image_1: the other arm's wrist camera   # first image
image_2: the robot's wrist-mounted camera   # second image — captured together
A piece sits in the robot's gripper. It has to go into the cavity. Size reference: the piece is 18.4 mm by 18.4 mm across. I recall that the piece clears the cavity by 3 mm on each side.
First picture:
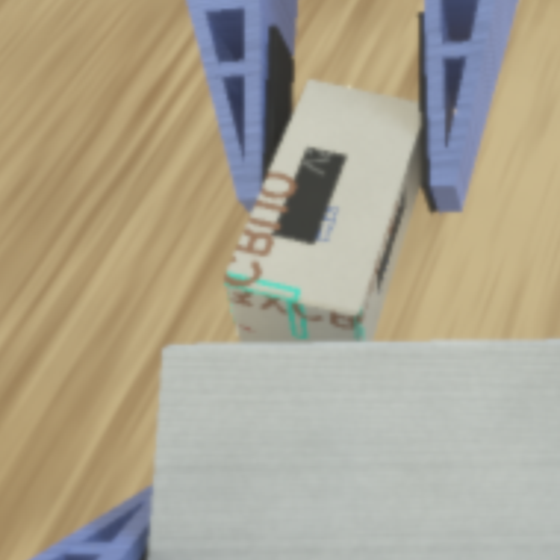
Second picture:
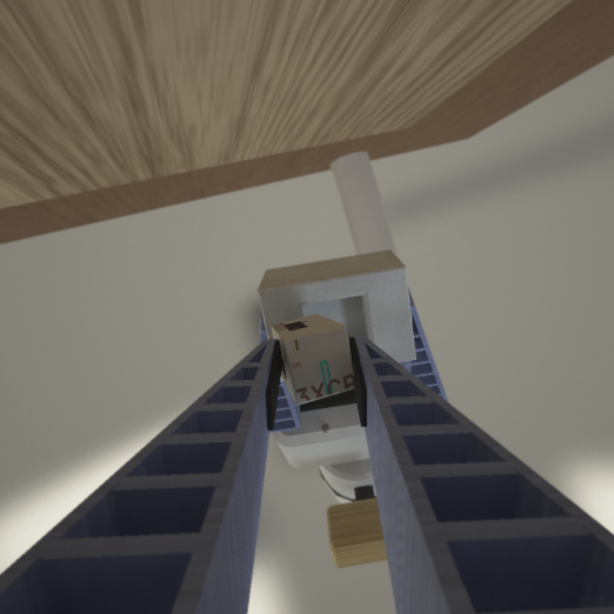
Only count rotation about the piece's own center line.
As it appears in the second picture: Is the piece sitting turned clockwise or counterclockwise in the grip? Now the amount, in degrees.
10° counterclockwise

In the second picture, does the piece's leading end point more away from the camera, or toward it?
away
